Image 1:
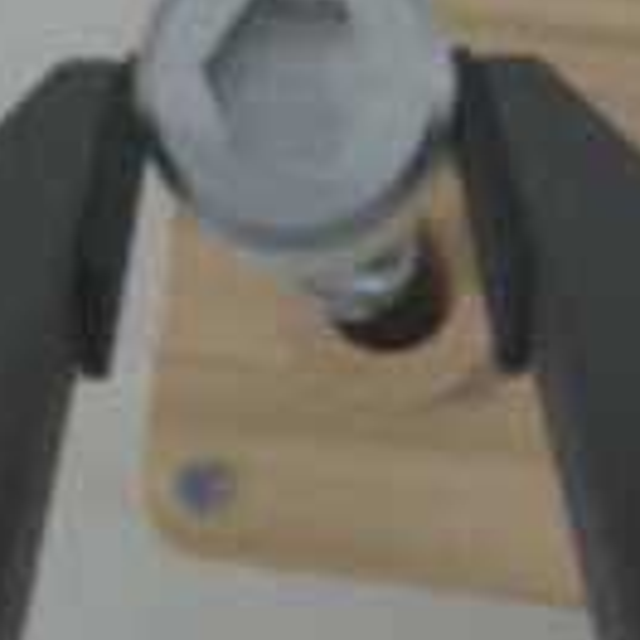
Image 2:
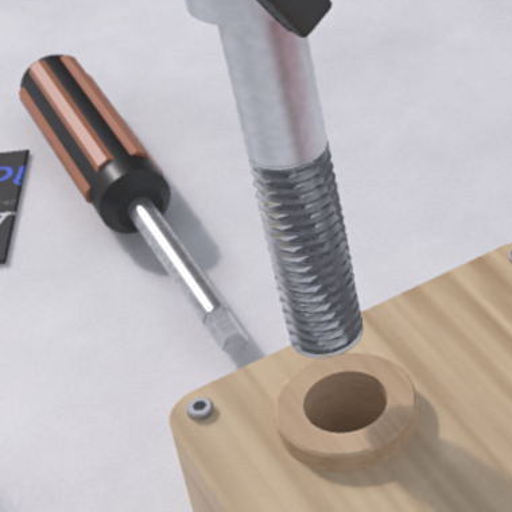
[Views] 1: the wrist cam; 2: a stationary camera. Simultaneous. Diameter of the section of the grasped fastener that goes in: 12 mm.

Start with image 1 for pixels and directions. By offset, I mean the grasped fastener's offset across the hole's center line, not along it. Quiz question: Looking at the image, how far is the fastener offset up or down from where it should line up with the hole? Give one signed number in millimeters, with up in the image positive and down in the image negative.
+0.7 mm
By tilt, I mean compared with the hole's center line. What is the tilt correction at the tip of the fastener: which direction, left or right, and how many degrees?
Left, 4.4°
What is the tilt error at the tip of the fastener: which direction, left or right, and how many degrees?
Right, 4.4°
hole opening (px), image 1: [387, 273]
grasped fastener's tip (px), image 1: [349, 248]
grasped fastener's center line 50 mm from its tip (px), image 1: [313, 142]
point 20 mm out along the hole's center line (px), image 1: [398, 242]
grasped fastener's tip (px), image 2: [327, 335]
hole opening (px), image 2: [345, 401]
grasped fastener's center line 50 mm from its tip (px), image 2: [268, 56]
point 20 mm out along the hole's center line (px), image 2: [330, 308]
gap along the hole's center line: 11.1 mm
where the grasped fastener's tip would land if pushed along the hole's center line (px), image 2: [335, 386]
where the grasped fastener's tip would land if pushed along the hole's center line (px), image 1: [345, 265]
